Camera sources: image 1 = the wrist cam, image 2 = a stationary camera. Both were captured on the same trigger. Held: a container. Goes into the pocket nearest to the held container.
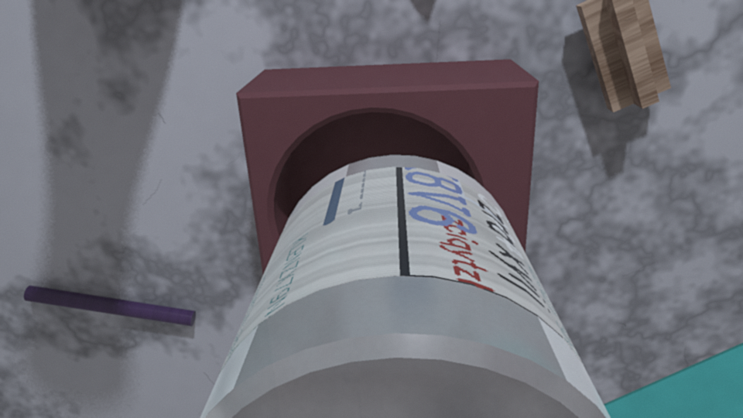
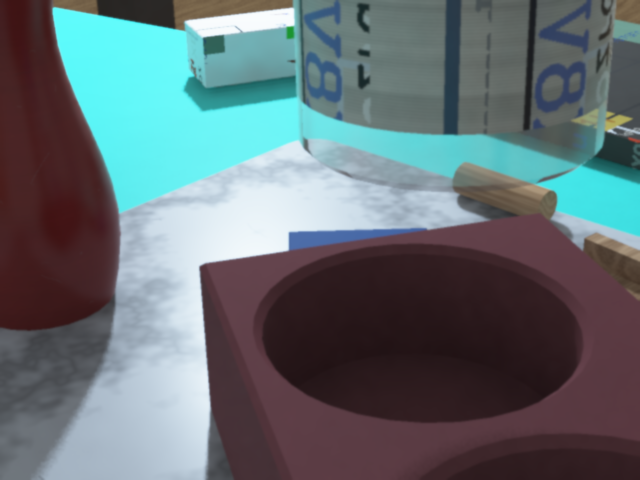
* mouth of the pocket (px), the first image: (376, 215)
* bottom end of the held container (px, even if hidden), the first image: (396, 266)
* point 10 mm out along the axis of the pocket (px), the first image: (375, 228)
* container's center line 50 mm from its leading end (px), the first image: (400, 389)
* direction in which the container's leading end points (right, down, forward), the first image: [0.03, -0.37, 0.93]
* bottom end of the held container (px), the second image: (448, 139)
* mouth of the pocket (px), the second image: (421, 320)
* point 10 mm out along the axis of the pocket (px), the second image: (422, 282)
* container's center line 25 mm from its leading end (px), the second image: (451, 24)
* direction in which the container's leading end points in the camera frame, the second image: [0.03, 0.91, 0.41]
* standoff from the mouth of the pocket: 41.8 mm
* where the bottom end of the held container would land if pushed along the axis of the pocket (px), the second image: (442, 307)
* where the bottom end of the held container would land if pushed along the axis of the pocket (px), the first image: (395, 205)
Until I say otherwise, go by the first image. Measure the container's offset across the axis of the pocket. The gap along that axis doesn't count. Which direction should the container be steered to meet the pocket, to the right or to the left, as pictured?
It should be steered to the left.
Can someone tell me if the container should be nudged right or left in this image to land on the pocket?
It should be nudged left.
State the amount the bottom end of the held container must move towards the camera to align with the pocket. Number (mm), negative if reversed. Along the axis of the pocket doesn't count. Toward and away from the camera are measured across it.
-4.3
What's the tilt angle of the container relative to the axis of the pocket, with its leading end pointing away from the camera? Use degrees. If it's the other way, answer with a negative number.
+2
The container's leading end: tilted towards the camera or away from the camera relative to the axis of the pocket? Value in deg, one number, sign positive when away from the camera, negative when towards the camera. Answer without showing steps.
+2
